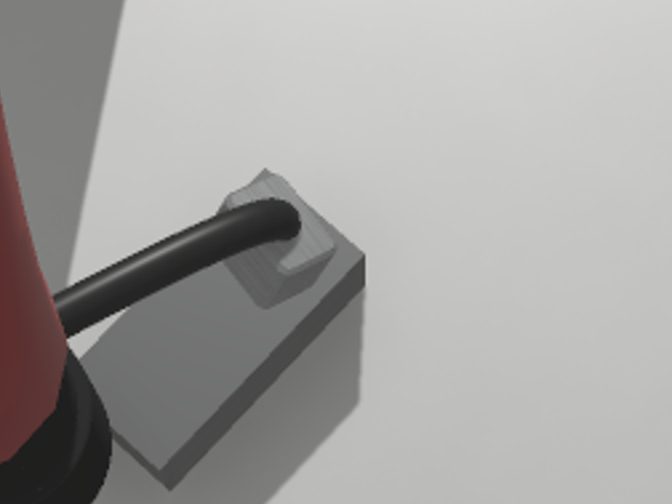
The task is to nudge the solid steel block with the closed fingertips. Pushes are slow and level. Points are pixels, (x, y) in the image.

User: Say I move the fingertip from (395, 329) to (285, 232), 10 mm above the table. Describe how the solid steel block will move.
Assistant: It slides, and turns counterclockwise by about 40° (seen from above).
